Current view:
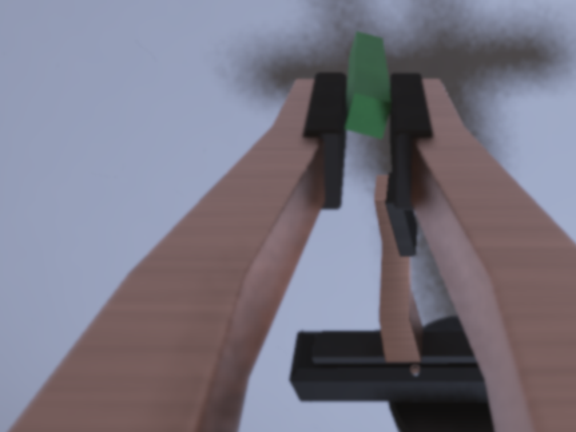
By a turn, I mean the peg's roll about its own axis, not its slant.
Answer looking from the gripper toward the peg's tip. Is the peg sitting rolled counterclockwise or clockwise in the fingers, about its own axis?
clockwise
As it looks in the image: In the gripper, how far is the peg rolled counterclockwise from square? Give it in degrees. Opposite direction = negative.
-14.9
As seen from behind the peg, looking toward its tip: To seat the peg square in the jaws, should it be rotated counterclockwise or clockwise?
counterclockwise
